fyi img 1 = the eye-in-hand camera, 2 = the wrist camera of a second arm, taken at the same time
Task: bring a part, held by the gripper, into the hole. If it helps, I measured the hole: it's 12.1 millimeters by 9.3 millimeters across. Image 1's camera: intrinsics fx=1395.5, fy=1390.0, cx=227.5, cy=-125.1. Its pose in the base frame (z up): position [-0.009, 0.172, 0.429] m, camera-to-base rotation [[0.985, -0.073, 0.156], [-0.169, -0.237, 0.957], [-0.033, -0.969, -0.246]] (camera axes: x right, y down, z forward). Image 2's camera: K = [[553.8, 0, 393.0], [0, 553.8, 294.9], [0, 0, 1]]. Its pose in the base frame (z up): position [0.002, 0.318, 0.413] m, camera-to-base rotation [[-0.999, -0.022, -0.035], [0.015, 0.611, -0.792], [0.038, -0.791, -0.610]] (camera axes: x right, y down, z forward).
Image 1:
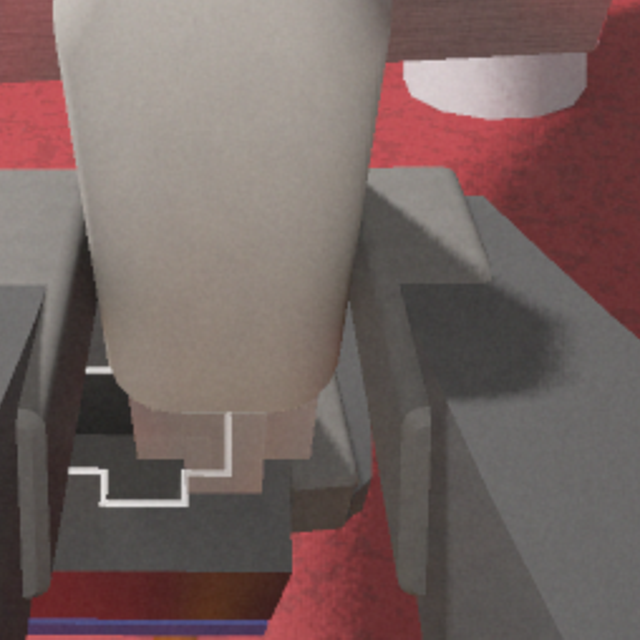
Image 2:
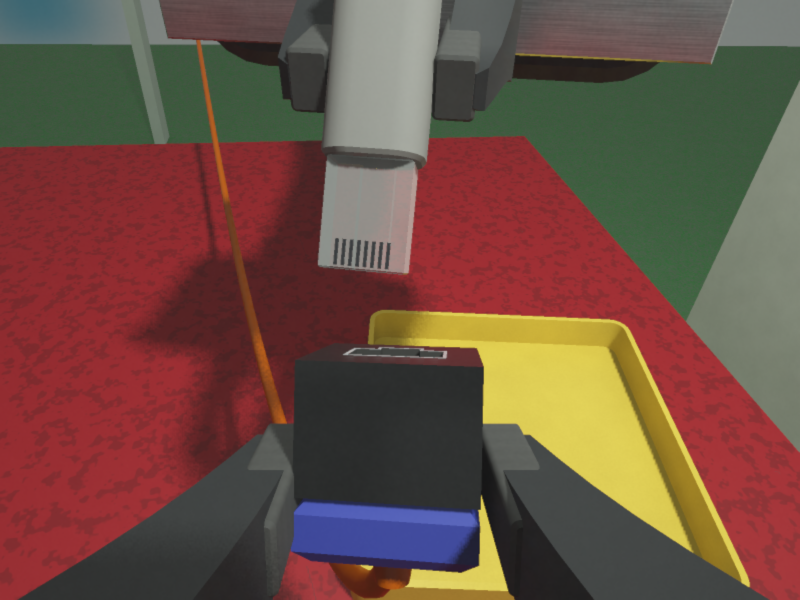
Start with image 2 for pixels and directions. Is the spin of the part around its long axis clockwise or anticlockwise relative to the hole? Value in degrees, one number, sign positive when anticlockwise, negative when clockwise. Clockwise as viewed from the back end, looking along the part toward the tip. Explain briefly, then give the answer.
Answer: Across its tip, its midline runs from (323, 267) to (406, 274)
Matched to the hole, that would run from (323, 267) to (406, 274)
So it's rolled about 0°
Answer: 0
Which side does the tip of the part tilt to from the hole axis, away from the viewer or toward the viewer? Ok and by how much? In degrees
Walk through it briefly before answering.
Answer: If it were straight, the part would be seen about 92° from end-on
It's seen about 89° from end-on
Its back end leans 92 - 89 = 3° toward the viewer, so its tip points away from the viewer
Answer: 3 degrees away
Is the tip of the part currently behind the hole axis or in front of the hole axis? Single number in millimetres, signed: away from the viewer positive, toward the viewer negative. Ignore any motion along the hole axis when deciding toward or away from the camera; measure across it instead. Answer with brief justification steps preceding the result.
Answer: Image 2: tip at (364, 270), hole at (397, 353)
Image 1: tip at (223, 411), hole at (146, 420)
Let g be the gap along the axis, d the offset away from image 2's camera, and s the offset to the right in image 2
s ≈ -4.7 mm
In image 2 it looks 11.2 mm out along the axis: 0.99 g + 0.11 d = 11.2
In image 1 it looks 1.0 mm out along the axis: 0.31 g - 0.93 d - 0.19 s = 1.0
Solving: g = 10.9 mm, d = 3.5 mm
Answer: 3.5
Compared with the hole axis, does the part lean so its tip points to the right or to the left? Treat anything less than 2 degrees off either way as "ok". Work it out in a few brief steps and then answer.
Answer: Tip at (364, 270)
30 mm back along its center line: (384, 50)
If it were straight, that would be at (369, 52)
The difference has a component of 15.4 px to the right
At about 7.32 px/mm, that's 15.4 / 7.32 = 2.1 mm
Its back end leans asin(2.1 / 30) = 4° that way, so its tip points to the left
Answer: left
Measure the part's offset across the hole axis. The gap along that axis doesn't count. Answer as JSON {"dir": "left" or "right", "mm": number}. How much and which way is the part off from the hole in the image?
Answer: {"dir": "left", "mm": 4.7}
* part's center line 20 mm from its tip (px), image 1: (223, 286)
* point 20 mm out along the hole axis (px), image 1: (155, 320)
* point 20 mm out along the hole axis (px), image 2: (400, 201)
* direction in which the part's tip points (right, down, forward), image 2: [-0.09, 0.99, 0.05]
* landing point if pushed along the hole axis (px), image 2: (362, 349)
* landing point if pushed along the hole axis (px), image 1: (213, 459)
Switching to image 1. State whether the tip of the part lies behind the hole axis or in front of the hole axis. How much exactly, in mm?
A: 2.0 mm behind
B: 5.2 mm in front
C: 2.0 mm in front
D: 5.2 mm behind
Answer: C
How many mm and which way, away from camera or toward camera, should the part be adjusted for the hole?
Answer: 2.0 mm away from the camera.
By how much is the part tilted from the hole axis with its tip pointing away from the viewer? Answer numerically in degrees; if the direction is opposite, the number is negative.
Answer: -1
